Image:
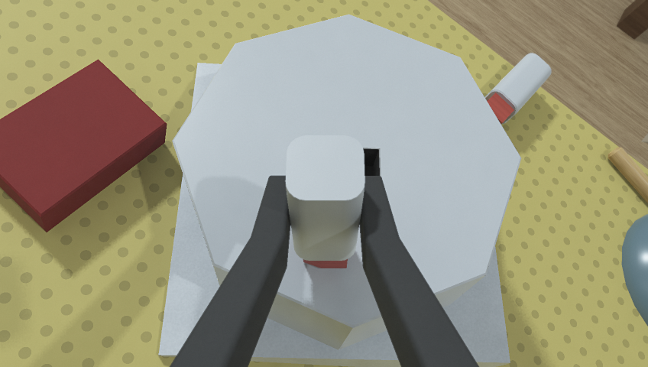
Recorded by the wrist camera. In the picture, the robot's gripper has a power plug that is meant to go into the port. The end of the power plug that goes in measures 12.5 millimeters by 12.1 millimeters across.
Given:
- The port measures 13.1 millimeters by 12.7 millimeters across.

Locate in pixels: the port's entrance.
[359, 165]
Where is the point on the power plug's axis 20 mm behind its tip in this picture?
[325, 221]
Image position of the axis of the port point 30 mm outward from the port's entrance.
[374, 114]
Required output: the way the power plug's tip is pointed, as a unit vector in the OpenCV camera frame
[0.00, 0.46, 0.89]
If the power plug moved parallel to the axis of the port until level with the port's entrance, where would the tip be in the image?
[324, 249]
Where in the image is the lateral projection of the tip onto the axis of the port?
[359, 164]
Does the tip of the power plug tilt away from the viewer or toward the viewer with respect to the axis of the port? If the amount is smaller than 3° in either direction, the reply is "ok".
ok
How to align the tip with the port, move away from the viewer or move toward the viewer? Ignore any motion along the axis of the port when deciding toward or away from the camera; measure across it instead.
away
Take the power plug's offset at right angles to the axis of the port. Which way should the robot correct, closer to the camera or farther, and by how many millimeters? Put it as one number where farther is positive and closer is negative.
+30.2 mm
